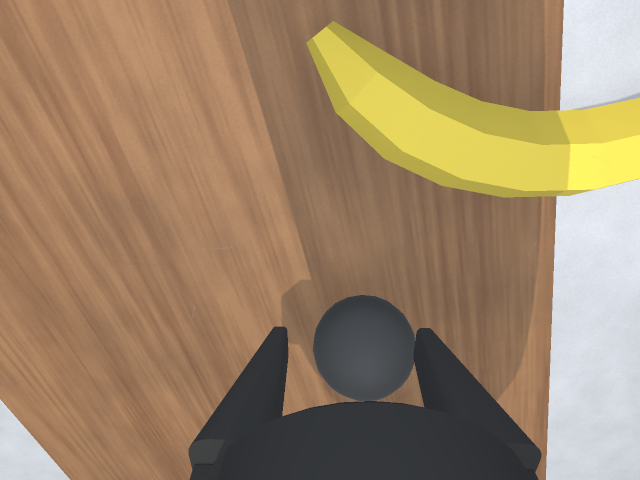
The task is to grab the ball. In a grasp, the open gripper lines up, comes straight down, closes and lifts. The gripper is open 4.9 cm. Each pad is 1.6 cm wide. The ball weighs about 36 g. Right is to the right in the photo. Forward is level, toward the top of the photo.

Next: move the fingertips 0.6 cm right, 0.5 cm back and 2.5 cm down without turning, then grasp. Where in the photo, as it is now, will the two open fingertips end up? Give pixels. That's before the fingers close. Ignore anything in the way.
[307, 310] and [417, 311]

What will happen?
It slips out as the fingers close.

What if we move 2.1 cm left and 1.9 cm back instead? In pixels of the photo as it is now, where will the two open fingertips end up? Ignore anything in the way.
[238, 376] and [358, 378]

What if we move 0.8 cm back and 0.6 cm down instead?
[289, 346] and [409, 347]

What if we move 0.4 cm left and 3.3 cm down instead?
[284, 292] and [392, 293]

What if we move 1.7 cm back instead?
[289, 373] and [410, 375]

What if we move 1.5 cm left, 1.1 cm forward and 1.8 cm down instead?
[255, 291] and [373, 292]

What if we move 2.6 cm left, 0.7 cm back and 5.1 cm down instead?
[246, 283] and [343, 284]

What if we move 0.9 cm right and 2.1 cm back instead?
[310, 381] and [430, 382]

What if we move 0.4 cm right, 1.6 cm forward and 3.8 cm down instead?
[303, 256] and [412, 257]
